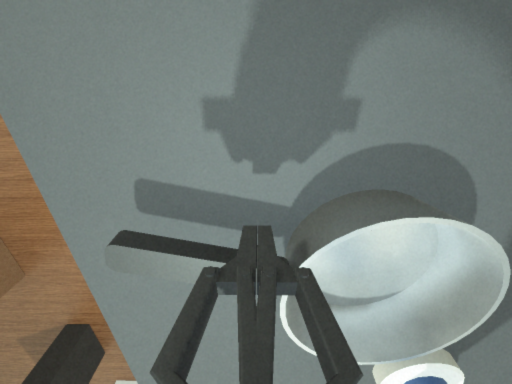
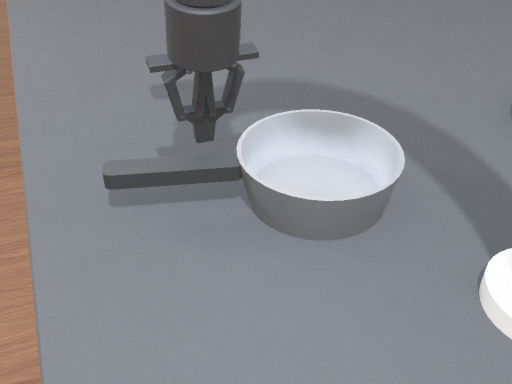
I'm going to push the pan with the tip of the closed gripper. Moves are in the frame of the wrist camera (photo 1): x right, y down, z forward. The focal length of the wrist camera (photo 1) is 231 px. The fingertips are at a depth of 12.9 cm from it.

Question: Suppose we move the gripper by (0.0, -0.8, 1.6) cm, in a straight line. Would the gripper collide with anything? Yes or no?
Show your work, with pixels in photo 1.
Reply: Path of the gripper's tip: (257, 231) to (257, 214)
Height above the table: 4.3 cm to 2.5 cm
Nothing is in the way.
Answer: No
